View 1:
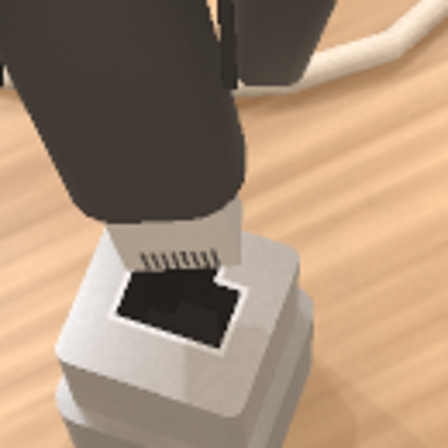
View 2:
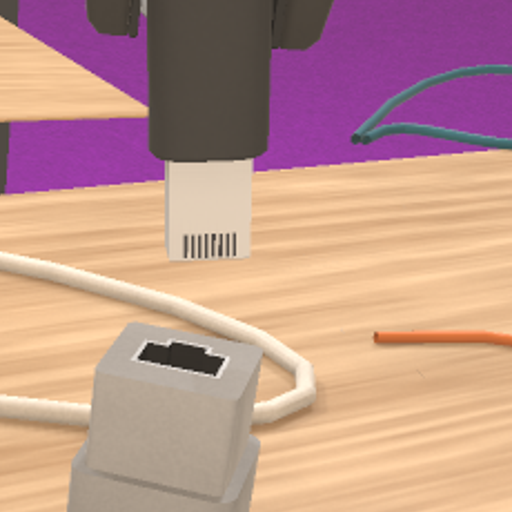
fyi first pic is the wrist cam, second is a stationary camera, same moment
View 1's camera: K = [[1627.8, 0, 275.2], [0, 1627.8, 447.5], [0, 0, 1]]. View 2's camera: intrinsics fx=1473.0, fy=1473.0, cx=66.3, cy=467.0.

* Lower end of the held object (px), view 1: (185, 239)
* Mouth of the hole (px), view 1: (178, 303)
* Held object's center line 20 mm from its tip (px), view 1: (146, 140)
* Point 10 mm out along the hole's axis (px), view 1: (172, 267)
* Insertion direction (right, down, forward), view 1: [0.00, 0.29, 0.96]
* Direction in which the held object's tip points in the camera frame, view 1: [0.12, 0.32, 0.94]
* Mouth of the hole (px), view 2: (181, 358)
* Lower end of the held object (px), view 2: (207, 253)
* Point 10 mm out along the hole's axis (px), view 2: (189, 297)
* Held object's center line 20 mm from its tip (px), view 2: (208, 116)
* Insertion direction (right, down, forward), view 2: [-0.09, 0.88, 0.47]
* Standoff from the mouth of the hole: 1.69 cm
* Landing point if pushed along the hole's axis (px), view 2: (192, 359)
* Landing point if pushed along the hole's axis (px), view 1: (193, 302)

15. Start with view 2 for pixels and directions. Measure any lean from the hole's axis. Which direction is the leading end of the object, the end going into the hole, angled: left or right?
right

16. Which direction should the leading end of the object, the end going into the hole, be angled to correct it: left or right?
left

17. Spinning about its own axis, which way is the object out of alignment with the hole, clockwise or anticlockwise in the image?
It's out anticlockwise.

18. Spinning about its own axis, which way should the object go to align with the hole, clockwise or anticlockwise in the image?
It should go clockwise.

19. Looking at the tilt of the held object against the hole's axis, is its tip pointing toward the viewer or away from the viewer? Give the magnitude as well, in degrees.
Toward, 1 degree

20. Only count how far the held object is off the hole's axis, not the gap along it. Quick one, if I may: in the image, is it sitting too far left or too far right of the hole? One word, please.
right

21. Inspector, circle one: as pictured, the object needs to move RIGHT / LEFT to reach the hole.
Left
